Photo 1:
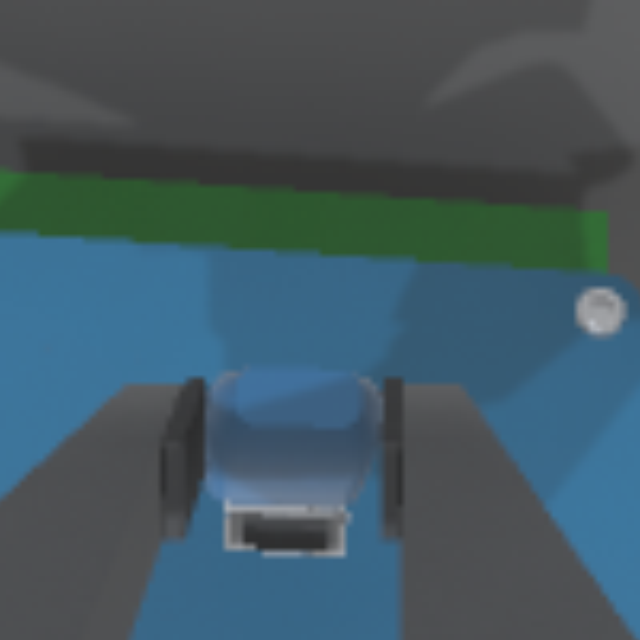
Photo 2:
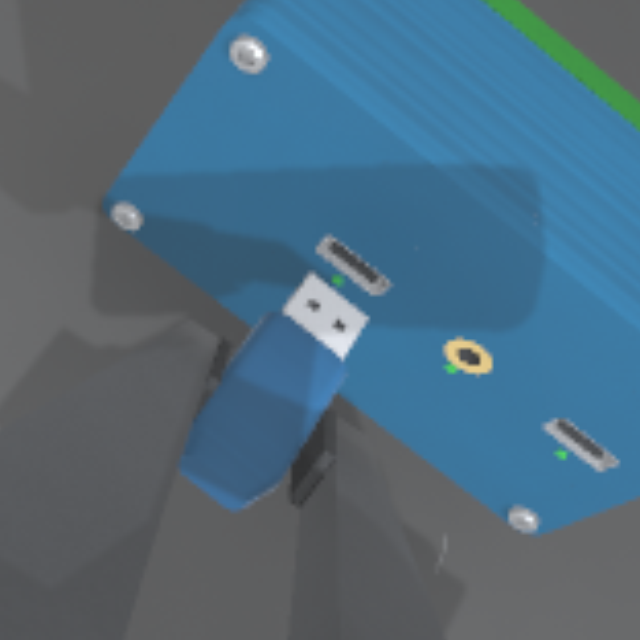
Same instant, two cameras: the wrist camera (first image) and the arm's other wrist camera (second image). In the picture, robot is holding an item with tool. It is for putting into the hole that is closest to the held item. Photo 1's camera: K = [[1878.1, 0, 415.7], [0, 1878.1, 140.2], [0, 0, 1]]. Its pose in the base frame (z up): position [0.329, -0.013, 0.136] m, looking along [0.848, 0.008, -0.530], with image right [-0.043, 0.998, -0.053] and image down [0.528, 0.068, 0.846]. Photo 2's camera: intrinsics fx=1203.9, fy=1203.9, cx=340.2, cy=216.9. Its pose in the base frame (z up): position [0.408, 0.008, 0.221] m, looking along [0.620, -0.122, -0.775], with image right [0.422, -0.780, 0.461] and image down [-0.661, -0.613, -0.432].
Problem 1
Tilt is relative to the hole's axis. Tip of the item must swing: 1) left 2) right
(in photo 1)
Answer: 2
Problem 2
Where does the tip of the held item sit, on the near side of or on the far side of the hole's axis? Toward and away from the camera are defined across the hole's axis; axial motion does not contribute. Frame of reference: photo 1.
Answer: far side
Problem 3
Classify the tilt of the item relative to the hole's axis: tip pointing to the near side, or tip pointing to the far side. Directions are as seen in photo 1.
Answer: far side
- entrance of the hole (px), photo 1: (285, 527)
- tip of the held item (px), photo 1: (280, 493)
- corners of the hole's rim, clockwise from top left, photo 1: (230, 501), (345, 509), (341, 554), (225, 546)
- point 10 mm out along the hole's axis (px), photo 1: (284, 494)
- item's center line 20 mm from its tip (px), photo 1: (288, 453)
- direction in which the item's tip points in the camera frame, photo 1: [-0.10, 0.37, 0.92]
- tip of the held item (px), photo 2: (333, 301)
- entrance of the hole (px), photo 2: (353, 266)
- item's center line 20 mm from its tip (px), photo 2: (281, 379)
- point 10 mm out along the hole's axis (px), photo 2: (327, 309)
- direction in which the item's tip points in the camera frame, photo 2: [0.39, -0.53, 0.75]
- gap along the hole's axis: 0.73 cm
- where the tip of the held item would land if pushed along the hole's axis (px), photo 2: (352, 271)
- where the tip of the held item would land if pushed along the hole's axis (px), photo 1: (281, 518)
